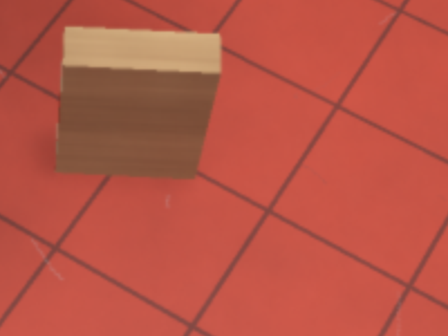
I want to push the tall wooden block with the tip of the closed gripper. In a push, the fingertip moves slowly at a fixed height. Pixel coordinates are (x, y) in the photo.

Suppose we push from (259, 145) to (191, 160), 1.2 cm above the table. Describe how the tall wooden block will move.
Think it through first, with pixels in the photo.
In the photo, it goes mostly left.
The center of mass is at (133, 107). Projected to the push's height, it's at (128, 139).
The push's line passes below the center of mass.
Pushing left, below the center of mass, turns it clockwise.
Answer: It slides, and turns clockwise by about 15° (seen from above).
